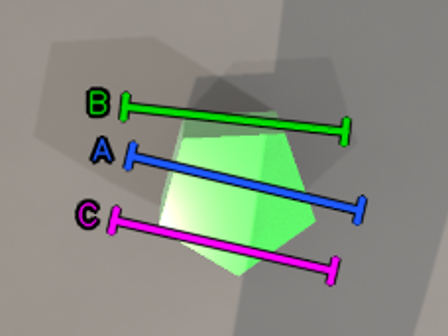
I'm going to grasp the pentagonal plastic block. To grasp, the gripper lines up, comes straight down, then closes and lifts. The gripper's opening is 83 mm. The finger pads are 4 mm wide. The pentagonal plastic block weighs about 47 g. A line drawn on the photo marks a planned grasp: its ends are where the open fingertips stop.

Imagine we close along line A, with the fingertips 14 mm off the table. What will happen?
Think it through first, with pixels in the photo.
Open fingertips: (130, 156) and (359, 210)
Way in: clear.
The fingers overlap it by 14 mm from their tips.
Width at the pads: 49 mm
Once gripped, the pads press on it about 10° from head-on.
Weight: about 47 g
Center of mass: (233, 186), 3 mm horizontally from the middle of where it's gripped
The pads can hold that.
Answer: It's held firmly, and lifts cleanly.
